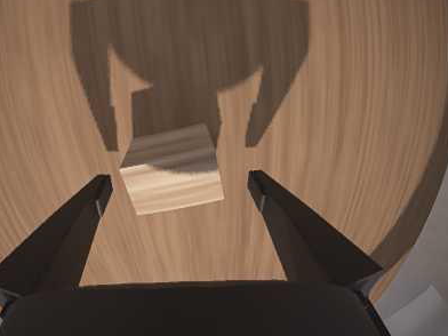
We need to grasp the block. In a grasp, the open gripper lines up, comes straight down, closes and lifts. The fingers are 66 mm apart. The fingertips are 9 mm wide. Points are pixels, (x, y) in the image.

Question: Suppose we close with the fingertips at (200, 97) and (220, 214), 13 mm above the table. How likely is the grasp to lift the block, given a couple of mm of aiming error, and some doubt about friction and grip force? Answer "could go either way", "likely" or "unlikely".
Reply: likely
